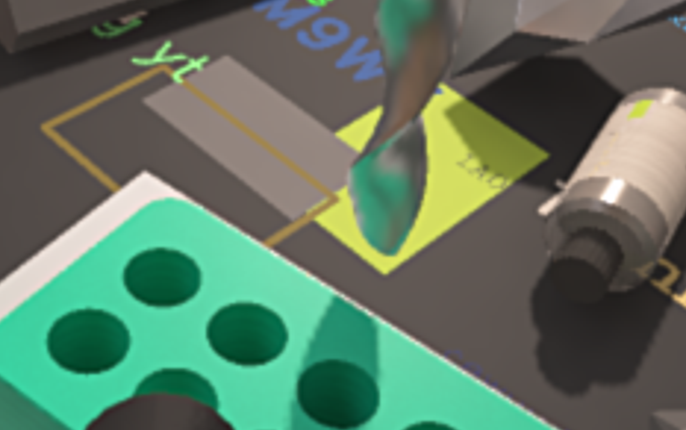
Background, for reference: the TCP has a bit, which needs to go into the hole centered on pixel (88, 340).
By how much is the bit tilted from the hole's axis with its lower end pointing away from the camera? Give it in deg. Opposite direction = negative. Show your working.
If it were straight, the bit would be seen about 45° from end-on
It's seen about 46° from end-on
Its upper end leans 46 - 45 = 1° further from the camera, so its lower end points nearer to the camera
So: -1

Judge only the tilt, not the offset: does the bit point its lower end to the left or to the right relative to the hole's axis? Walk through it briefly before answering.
Lower end at (376, 230)
30 mm back along its center line: (410, 58)
If it were straight, that would be at (417, 63)
The difference has a component of 6.8 px to the left
At about 8.1 px/mm, that's 6.8 / 8.1 = 0.8 mm
Its upper end leans asin(0.8 / 30) = 2° that way, so its lower end points to the right
So: Right

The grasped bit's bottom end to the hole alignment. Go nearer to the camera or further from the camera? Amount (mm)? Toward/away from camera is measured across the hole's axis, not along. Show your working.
Lower end at (376, 230), hole at (88, 340)
Gap along the axis ≈ 7.5 mm
Pushed straight in, it lands at (368, 265)
Its miss has a component of 108.2 px further from the camera
Scale that way ≈ 5.45 px/mm
Offset = 108.2 / 5.45 = 19.9 mm
So: 19.9 mm nearer

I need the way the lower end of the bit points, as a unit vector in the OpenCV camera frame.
[-0.06, 0.70, 0.71]

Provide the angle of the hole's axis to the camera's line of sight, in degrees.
38

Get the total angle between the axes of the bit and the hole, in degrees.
2
